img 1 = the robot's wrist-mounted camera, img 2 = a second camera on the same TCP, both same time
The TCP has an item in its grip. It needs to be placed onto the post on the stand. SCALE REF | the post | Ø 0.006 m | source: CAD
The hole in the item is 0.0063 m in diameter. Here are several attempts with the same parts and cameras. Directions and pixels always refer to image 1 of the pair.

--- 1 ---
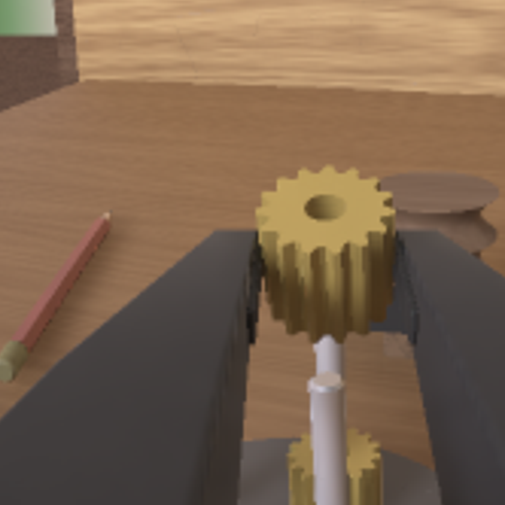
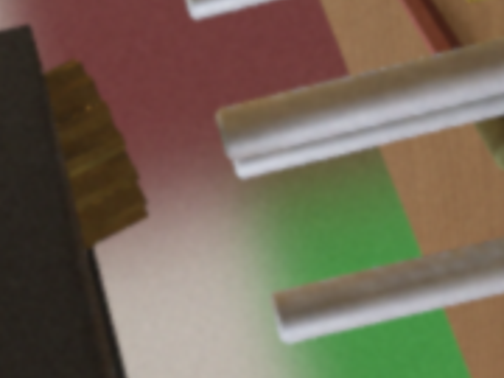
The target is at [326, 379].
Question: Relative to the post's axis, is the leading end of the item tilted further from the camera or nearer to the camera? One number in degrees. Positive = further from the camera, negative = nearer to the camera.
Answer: 18.4
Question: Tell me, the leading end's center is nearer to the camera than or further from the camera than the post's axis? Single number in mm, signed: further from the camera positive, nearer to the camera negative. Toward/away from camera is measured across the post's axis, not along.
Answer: 3.7
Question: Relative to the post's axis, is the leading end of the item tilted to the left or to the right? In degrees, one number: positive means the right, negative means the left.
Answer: 0.7

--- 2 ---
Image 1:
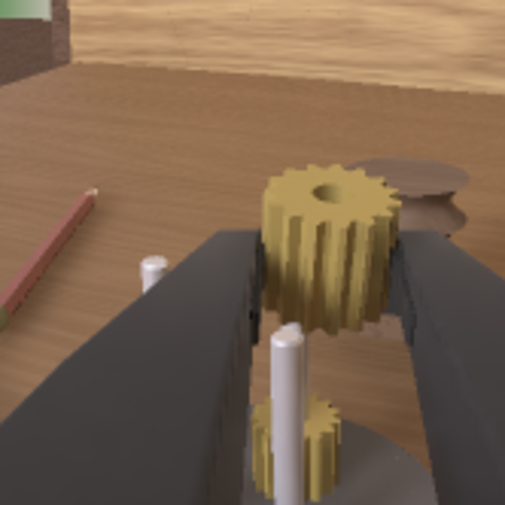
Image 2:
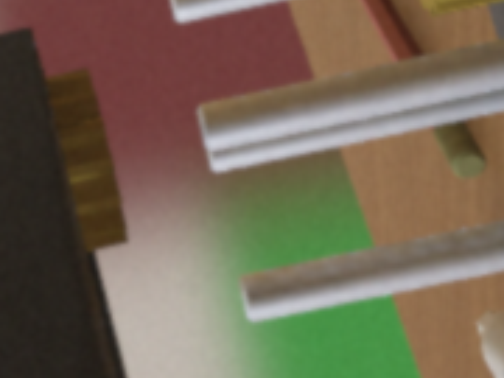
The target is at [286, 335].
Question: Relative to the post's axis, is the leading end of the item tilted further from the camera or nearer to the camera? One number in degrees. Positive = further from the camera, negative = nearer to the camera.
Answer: 7.2
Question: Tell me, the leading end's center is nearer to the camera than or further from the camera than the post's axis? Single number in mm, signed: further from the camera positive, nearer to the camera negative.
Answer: -8.7
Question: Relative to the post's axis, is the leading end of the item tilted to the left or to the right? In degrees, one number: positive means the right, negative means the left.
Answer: -3.5

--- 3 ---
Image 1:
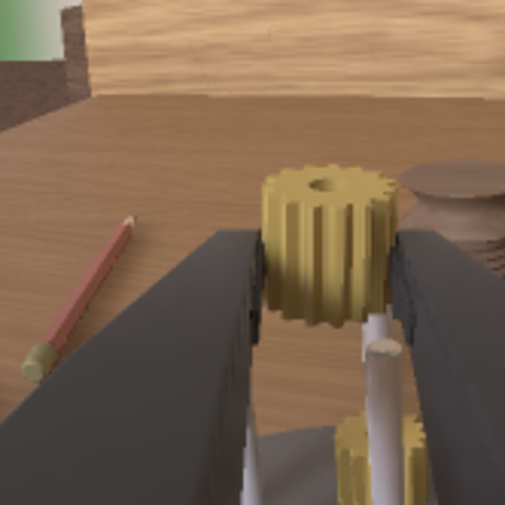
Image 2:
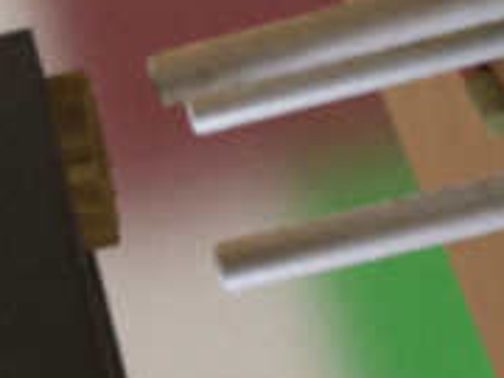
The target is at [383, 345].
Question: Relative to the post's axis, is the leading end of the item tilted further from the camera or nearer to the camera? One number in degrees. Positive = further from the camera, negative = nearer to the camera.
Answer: 1.2
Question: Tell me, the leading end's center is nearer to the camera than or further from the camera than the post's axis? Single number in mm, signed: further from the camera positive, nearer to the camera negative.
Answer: 0.2
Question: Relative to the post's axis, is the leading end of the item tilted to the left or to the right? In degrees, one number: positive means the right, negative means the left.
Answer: -4.0

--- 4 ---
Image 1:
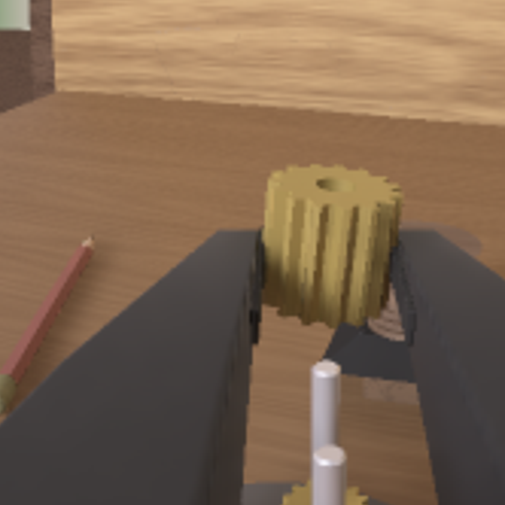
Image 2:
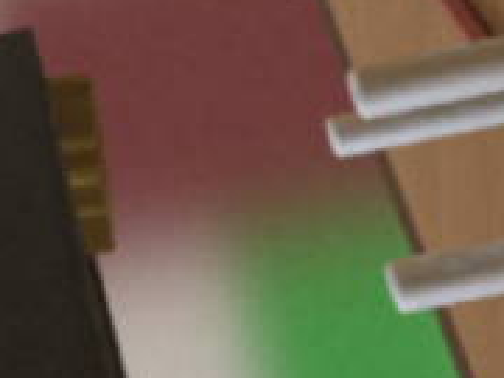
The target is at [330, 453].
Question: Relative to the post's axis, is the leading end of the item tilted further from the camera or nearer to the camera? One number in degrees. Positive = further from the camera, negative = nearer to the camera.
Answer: -0.3
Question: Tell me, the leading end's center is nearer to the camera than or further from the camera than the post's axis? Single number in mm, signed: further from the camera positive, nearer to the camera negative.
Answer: -0.4
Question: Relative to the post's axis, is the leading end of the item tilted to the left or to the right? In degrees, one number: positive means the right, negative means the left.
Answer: -5.2

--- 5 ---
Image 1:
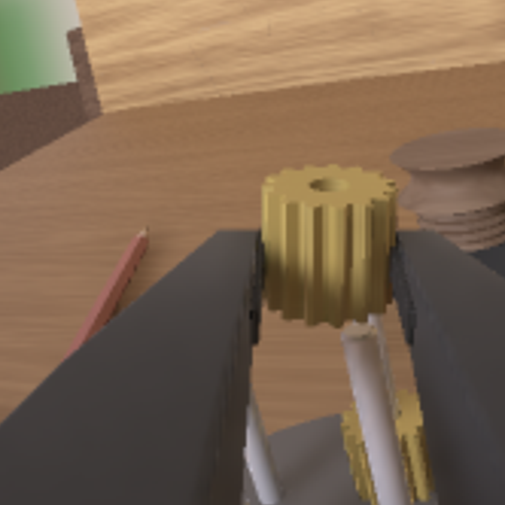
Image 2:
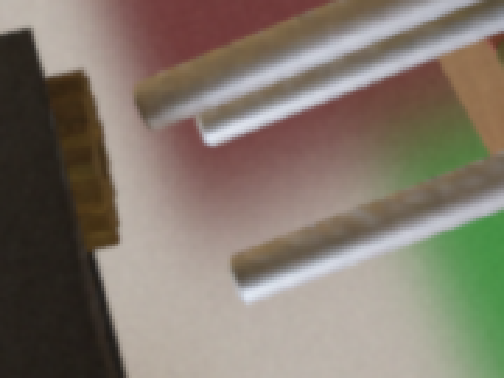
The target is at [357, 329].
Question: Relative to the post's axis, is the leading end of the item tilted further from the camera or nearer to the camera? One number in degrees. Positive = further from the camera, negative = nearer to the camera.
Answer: 1.2
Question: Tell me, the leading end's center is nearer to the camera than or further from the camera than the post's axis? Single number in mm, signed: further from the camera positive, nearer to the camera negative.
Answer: -0.3
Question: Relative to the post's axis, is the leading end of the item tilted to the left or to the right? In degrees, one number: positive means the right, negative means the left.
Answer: -11.8
